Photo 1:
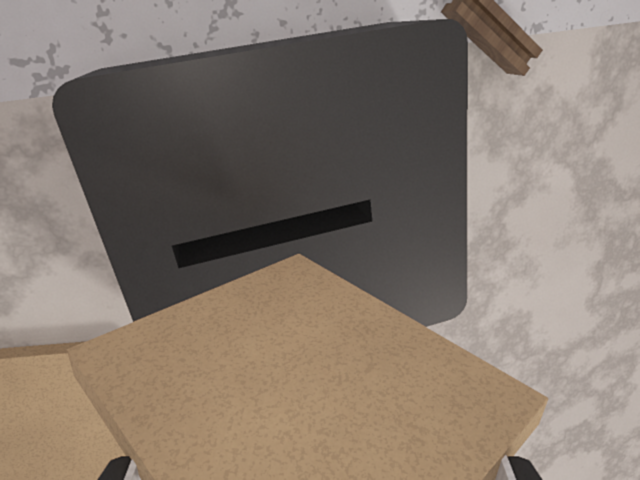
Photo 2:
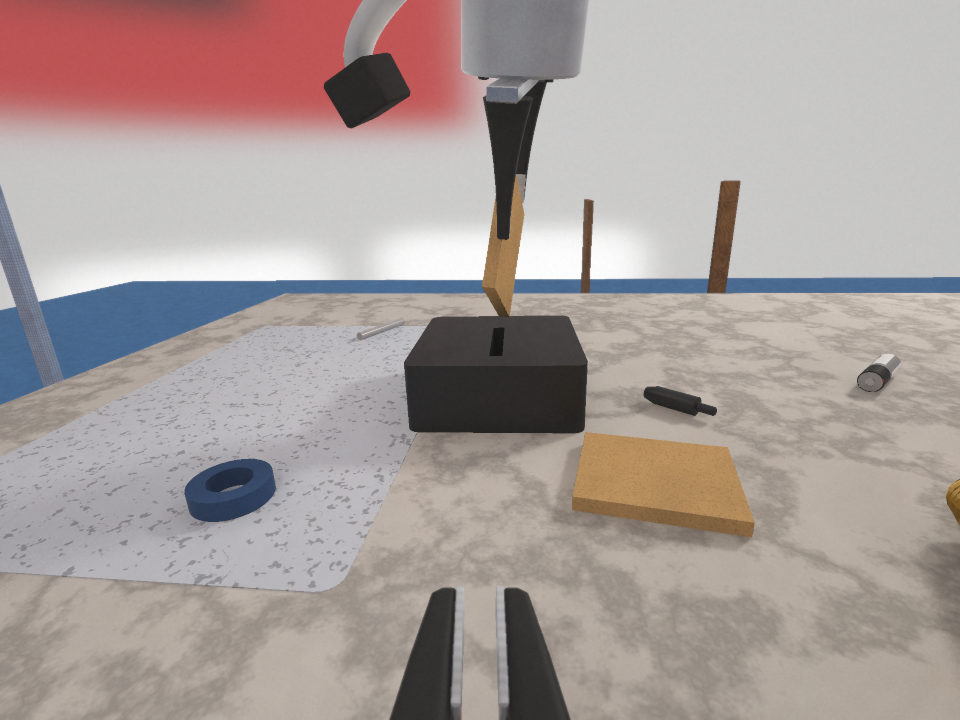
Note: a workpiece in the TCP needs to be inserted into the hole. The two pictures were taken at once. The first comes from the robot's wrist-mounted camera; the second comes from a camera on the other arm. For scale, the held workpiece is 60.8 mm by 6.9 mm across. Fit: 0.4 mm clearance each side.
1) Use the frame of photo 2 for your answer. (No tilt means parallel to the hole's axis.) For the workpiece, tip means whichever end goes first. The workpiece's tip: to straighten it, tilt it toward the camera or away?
Away, by 27°.

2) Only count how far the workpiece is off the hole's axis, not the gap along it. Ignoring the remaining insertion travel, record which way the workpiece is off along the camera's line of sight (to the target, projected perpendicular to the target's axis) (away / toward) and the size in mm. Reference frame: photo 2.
Toward, 24 mm

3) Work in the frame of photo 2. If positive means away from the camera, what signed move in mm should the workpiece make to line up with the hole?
+24 mm

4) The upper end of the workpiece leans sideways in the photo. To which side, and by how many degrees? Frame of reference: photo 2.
Right, 9°

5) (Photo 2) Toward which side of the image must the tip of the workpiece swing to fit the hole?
Right
